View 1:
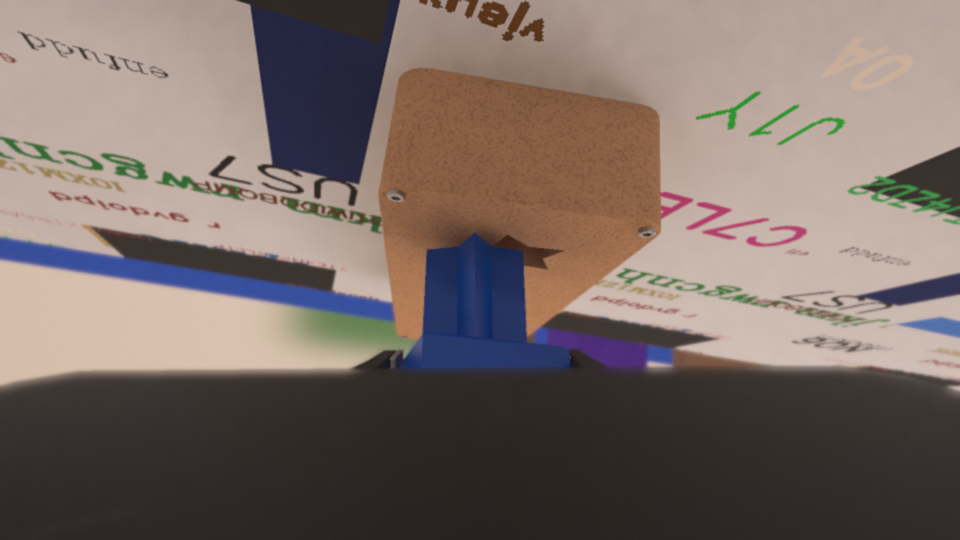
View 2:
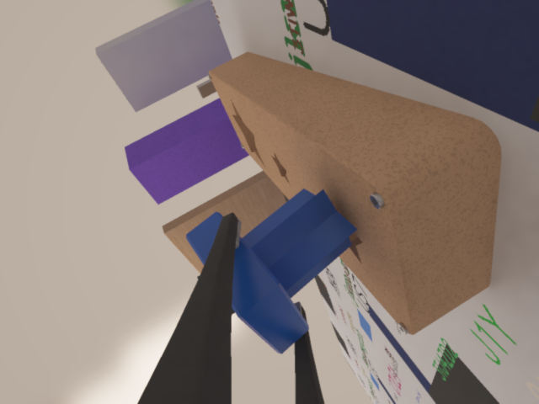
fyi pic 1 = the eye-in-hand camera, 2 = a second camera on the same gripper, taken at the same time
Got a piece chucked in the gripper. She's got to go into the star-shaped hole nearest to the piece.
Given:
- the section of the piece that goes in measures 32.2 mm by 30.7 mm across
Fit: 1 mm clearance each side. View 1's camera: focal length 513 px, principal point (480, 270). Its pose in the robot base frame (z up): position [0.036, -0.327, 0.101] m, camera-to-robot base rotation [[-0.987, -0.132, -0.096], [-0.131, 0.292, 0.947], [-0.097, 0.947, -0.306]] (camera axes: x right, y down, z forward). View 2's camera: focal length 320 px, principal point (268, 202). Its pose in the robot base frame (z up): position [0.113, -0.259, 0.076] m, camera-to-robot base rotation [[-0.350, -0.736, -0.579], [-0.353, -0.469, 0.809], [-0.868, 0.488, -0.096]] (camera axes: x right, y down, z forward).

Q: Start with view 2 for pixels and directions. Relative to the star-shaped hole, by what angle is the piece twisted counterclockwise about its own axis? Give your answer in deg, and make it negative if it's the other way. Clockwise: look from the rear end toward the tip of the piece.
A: -11

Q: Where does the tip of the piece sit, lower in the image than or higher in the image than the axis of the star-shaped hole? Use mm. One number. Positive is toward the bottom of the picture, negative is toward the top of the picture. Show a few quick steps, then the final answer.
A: Tip at (330, 214), star-shaped hole at (341, 228)
Gap along the axis ≈ 4.0 mm
Pushed straight in, it lands at (338, 209)
Its miss has a component of 17.8 px toward the top of the picture
Scale that way ≈ 2.3 px/mm
Offset = 17.8 / 2.3 = 7.7 mm
Answer: -7.7

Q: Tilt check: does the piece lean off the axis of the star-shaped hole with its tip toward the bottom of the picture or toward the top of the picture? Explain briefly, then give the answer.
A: Tip at (330, 214)
50 mm back along its center line: (237, 292)
If it were straight, that would be at (226, 274)
The difference has a component of 20.9 px toward the bottom of the picture
At about 2.53 px/mm, that's 20.9 / 2.53 = 8.3 mm
Its rear end leans asin(8.3 / 50) = 10° that way, so its tip points toward the top of the picture
Answer: Up

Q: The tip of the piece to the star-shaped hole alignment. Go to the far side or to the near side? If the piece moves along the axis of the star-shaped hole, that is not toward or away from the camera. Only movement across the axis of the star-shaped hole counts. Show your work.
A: View 2: tip at (330, 214), star-shaped hole at (341, 228)
View 1: tip at (474, 257), star-shaped hole at (514, 254)
Let g be the gap along the axis, d the offset away from view 2's camera, and s the offset downward in view 2
s ≈ -7.8 mm
In view 2 it looks 0.8 mm out along the axis: 0.97 g + 0.25 d + 0.01 s = 0.8
In view 1 it looks -13.4 mm across the axis (right is positive): 0.58 d + 0.82 s = -13.4
Solving: g = 4.0 mm, d = -12.1 mm
Answer: Far side

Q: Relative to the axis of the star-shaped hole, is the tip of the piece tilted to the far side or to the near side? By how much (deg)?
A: Far side, 3°

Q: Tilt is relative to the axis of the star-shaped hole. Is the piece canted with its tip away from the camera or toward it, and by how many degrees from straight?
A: Tip away from the camera, 3°

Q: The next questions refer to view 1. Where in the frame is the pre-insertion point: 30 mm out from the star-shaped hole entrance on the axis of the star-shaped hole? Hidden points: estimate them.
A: (507, 338)

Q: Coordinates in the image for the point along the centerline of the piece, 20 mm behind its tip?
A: (474, 311)

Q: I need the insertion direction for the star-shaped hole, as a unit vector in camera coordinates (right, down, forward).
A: [0.10, -0.95, 0.31]

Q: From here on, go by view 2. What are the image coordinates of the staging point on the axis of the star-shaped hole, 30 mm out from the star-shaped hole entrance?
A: (285, 261)

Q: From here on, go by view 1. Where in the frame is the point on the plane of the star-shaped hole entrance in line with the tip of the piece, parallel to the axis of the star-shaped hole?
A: (475, 246)
